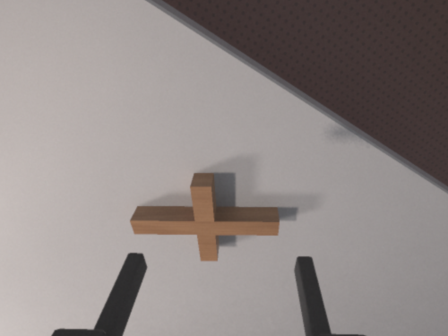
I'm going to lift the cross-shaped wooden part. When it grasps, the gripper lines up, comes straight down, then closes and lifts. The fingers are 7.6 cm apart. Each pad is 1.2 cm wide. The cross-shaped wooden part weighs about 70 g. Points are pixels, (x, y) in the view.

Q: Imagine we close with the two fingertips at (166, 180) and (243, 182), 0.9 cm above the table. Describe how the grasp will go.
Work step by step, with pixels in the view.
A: Way in: clear.
The fingers overlap it by 1.4 cm from their tips.
Width at the pads: 1.9 cm
Once gripped, the pads press on it head-on.
Weight: about 70 g
Center of mass: (206, 220), 5.1 cm horizontally from the middle of where it's gripped
The pads can hold that.
Answer: It's held firmly, and lifts cleanly.
